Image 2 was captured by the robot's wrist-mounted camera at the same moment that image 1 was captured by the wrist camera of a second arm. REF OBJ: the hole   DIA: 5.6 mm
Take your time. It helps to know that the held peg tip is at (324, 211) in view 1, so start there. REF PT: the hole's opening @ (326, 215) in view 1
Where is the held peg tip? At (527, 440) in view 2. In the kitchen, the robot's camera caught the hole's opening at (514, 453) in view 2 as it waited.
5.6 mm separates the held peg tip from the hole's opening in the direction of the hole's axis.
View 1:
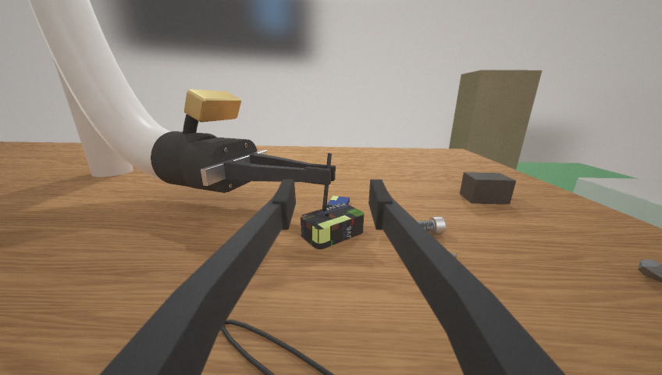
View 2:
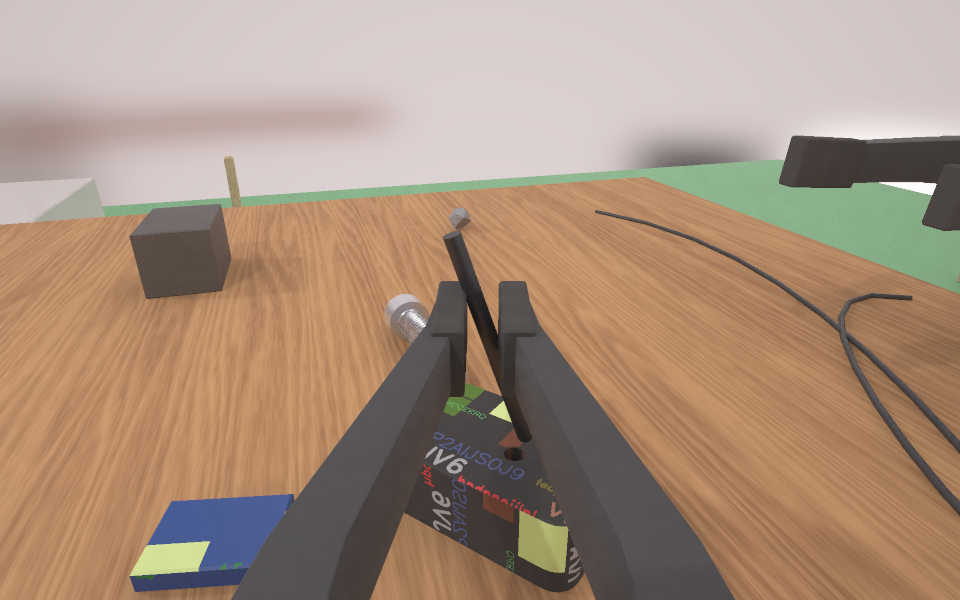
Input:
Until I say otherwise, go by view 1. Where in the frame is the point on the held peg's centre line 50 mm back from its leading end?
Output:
(328, 162)

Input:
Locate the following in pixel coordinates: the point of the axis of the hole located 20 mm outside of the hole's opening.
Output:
(326, 197)

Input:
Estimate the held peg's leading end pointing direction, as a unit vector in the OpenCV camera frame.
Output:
[-0.10, 0.99, 0.03]

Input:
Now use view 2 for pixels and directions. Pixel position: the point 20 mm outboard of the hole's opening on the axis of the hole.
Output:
(516, 390)

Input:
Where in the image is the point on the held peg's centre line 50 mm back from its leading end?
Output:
(465, 273)

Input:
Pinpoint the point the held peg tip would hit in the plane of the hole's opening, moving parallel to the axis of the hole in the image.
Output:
(526, 457)

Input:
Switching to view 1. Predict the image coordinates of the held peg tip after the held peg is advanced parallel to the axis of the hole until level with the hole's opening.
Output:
(324, 216)

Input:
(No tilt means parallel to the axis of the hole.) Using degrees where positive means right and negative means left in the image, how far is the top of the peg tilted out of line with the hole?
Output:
5.5°

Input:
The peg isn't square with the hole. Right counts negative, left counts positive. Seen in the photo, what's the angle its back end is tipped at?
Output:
-5.5°

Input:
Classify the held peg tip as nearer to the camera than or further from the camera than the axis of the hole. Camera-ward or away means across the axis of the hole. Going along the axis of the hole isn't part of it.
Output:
Nearer

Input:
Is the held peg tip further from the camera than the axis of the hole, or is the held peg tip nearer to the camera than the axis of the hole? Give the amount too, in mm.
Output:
Nearer, 2.4 mm

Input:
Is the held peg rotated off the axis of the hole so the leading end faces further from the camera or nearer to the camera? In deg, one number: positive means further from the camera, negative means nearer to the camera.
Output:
-17.3

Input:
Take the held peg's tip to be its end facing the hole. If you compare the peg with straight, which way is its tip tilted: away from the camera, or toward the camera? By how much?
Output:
Toward the camera, 17.3 degrees
